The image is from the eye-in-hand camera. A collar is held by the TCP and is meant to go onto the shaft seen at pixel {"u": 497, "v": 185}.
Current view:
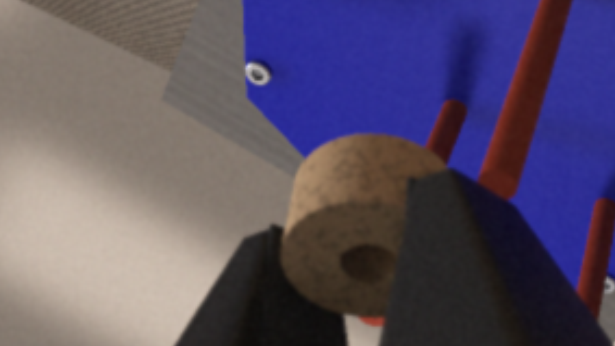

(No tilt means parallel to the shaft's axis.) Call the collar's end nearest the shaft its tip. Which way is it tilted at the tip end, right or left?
left
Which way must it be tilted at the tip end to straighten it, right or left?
right
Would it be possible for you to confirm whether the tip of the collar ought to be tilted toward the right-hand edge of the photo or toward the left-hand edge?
It ought to be tilted toward the right-hand edge.
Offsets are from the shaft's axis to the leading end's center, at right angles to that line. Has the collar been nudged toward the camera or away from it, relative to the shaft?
Toward it
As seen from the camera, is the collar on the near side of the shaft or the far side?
near
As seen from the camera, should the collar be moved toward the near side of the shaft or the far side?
far
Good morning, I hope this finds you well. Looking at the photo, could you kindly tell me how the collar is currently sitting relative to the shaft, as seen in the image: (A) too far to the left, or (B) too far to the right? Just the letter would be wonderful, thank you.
A
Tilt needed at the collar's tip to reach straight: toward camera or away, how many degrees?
Toward, 4°
